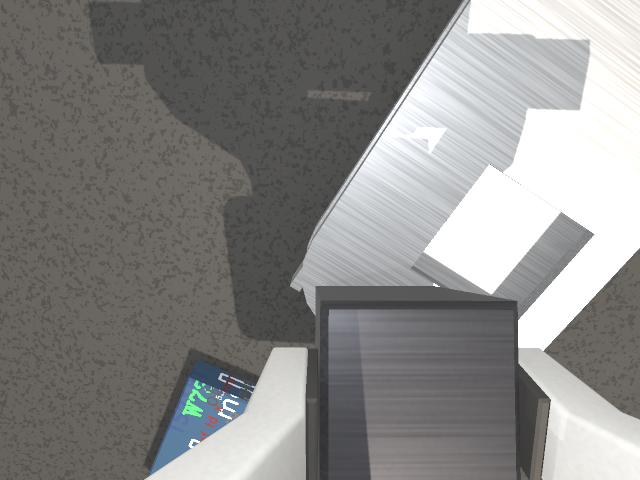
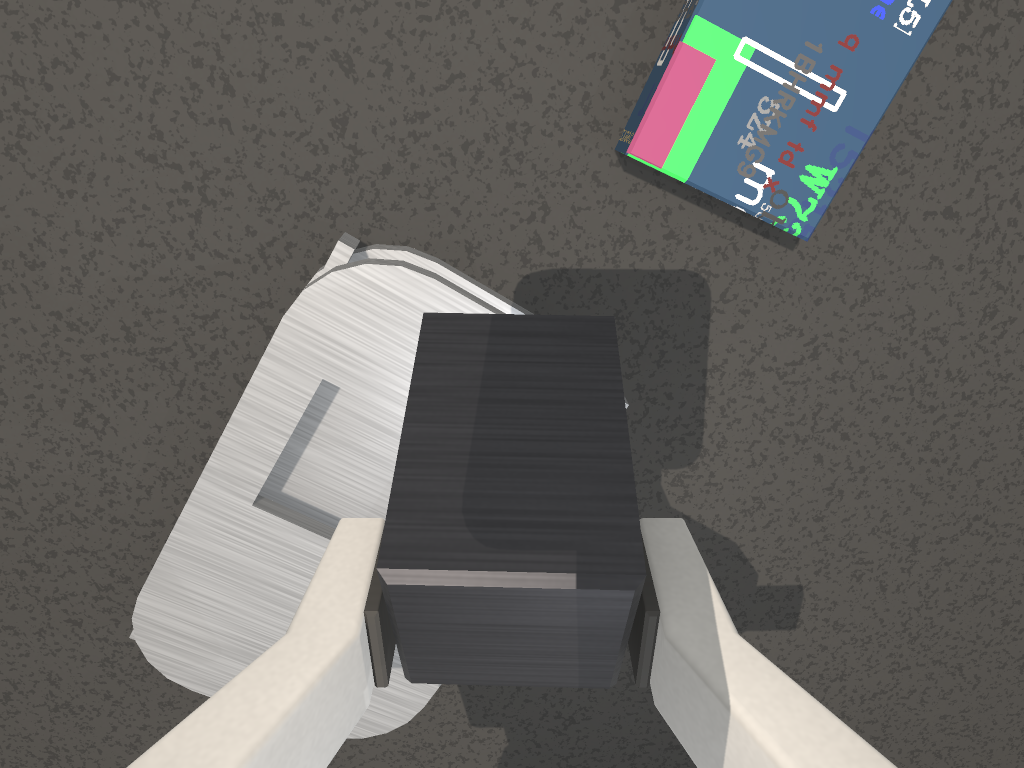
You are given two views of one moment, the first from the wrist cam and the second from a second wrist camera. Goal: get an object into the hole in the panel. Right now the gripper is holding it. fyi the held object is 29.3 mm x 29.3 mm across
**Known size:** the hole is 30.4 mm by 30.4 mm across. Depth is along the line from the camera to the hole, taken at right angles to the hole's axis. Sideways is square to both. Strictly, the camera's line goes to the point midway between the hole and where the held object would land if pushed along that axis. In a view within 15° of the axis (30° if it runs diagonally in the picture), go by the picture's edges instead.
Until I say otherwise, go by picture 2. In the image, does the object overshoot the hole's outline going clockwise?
No.

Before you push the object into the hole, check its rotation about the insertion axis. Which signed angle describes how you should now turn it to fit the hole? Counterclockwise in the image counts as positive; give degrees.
-32°

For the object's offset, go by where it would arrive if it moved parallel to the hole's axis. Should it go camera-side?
No.

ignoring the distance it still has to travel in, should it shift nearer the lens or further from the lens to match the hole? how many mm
further from the lens, 26.1 mm

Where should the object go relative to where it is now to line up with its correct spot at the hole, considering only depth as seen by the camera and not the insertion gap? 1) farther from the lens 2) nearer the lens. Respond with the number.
1

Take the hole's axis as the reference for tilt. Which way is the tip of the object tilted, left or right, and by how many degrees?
Right, 3 degrees

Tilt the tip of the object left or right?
Left

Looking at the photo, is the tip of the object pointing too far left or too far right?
It's pointing too far right.

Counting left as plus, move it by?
26.5 mm

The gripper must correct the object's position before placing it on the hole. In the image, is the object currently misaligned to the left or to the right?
To the right

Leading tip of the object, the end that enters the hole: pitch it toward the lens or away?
Away

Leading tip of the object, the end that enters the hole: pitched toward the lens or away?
Toward the lens

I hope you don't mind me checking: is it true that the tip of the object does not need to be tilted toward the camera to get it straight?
Yes
